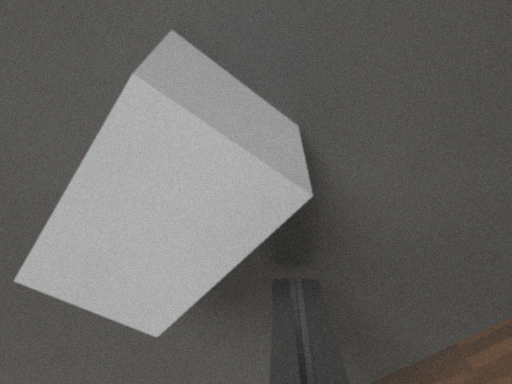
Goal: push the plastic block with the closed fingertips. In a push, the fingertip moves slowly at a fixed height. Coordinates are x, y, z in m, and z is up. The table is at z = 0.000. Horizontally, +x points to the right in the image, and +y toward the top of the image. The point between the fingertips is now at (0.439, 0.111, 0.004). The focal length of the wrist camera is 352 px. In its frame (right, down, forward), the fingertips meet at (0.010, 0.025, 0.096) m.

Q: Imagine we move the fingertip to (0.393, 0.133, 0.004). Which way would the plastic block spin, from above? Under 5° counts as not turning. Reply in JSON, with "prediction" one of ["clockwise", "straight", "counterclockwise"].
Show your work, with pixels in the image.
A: The push goes from (294, 284) to (105, 224).
In the image, it goes mostly left.
The center of mass is at (163, 199). Projected to the push's height, it's at (171, 177).
The push's line passes below the center of mass.
Pushing left, below the center of mass, turns it clockwise.
Answer: {"prediction": "clockwise"}

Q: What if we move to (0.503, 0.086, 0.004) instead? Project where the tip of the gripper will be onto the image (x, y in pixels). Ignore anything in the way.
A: (494, 337)

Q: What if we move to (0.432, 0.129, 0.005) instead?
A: (271, 239)
